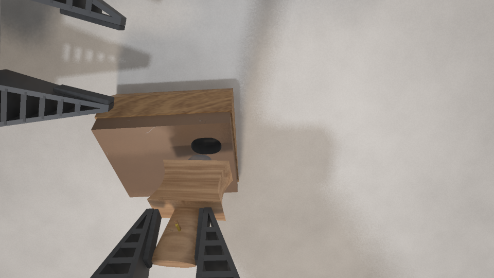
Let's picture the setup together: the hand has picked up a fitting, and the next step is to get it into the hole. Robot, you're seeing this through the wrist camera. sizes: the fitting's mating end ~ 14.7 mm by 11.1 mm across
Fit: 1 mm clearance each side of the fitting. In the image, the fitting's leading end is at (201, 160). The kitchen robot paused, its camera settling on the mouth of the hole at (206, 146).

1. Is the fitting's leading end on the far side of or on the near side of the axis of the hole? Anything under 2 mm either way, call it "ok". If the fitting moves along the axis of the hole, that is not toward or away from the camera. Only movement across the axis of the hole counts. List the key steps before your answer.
Tip at (201, 160), hole at (206, 146)
Gap along the axis ≈ 6.5 mm
Pushed straight in, it lands at (202, 151)
Its miss has a component of 5.6 px to the far side
Scale that way ≈ 1.23 px/mm
Offset = 5.6 / 1.23 = 4.6 mm
Answer: Far side

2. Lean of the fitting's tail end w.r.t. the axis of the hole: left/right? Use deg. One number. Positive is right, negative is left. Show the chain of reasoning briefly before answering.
Tip at (201, 160)
50 mm back along its center line: (176, 248)
If it were straight, that would be at (192, 249)
The difference has a component of 15.9 px left
At about 2.4 px/mm, that's 15.9 / 2.4 = 6.6 mm
Its tail end leans asin(6.6 / 50) = 8° that way, so its tip points right
Answer: -8

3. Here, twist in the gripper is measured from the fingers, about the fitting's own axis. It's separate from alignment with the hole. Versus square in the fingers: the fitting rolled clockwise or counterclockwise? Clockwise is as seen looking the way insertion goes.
Counterclockwise

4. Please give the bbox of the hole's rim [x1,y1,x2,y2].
[191, 137, 221, 154]

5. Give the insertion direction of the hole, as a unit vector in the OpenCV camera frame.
[-0.03, -0.71, 0.71]

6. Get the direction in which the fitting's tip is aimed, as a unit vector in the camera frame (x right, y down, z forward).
[0.10, -0.70, 0.71]

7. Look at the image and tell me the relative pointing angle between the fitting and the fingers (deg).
8
